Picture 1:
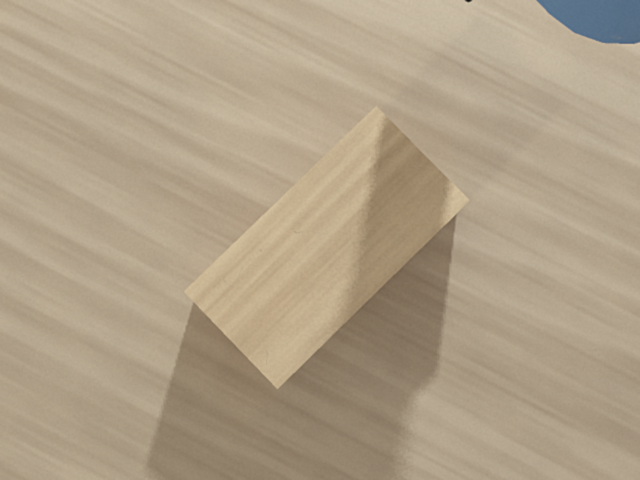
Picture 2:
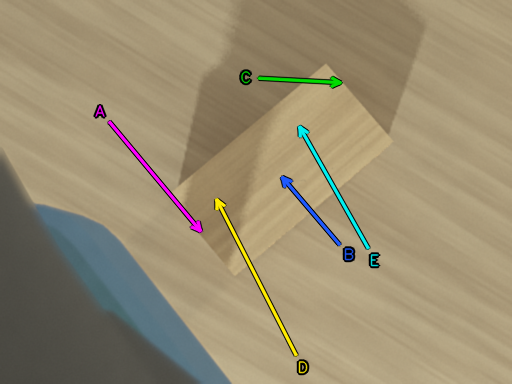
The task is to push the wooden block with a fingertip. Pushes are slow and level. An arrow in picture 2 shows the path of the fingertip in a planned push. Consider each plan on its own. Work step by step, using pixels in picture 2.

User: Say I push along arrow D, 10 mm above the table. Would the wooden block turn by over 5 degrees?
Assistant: Center of mass: [279, 172]
Path: [296, 354] to [216, 200]
Looking along the push, its line passes 28 mm left of the center of mass.
Pushing on the left turns it clockwise.
Answer: Yes

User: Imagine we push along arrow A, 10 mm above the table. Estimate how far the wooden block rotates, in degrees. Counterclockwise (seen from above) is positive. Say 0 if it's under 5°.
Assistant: Center of mass: [279, 172]
Path: [109, 122] to [200, 230]
Looking along the push, its line passes 40 mm right of the center of mass.
Pushing on the right turns it counterclockwise.
Answer: 27

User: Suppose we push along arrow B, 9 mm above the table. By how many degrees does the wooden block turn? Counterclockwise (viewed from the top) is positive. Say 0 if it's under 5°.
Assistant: Center of mass: [279, 172]
Path: [339, 244] to [282, 177]
The line of the push goes through the center of mass.
That leaves almost no lever to turn it.
Answer: 0
